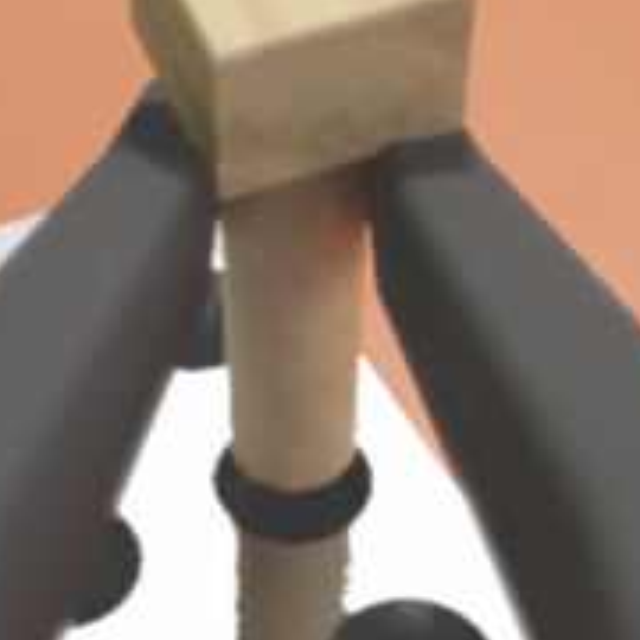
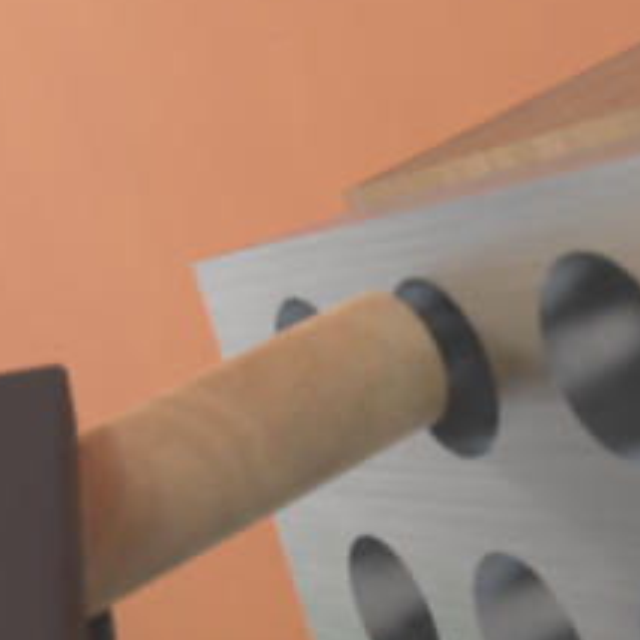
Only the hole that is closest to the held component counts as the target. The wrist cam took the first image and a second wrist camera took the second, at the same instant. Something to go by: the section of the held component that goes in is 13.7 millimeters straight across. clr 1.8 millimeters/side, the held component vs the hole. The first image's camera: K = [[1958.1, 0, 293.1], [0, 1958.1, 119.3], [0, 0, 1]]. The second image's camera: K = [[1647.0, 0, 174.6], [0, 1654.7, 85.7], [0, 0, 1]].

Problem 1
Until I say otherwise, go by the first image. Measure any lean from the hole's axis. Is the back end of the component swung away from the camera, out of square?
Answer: No
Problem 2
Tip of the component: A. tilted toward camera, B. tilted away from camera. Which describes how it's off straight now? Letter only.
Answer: B
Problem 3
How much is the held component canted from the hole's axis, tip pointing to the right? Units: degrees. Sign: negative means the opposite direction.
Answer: 1
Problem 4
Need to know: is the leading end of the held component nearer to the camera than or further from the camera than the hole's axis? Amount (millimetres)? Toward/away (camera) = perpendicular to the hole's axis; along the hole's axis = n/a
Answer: 4.1 mm further
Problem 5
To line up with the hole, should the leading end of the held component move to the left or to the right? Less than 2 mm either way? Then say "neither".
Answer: neither
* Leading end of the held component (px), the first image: (293, 434)
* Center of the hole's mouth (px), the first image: (293, 478)
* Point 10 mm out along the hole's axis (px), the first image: (295, 413)
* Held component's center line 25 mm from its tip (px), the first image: (293, 287)
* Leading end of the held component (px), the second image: (395, 358)
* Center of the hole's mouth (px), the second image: (440, 368)
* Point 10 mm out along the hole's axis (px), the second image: (349, 403)
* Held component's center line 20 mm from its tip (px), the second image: (227, 447)
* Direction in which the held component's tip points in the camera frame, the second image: [0.81, -0.31, 0.50]
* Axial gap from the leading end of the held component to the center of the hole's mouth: 2.2 mm
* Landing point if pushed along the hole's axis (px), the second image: (414, 351)
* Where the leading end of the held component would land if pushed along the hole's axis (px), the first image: (293, 448)
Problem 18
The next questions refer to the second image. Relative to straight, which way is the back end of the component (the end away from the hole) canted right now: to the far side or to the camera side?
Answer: Camera side
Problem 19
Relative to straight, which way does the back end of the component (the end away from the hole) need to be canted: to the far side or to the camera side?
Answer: Far side
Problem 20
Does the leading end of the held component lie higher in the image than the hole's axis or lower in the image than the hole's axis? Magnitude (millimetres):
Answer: 2.3 mm higher
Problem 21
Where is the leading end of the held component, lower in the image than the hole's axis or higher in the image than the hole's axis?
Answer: Higher
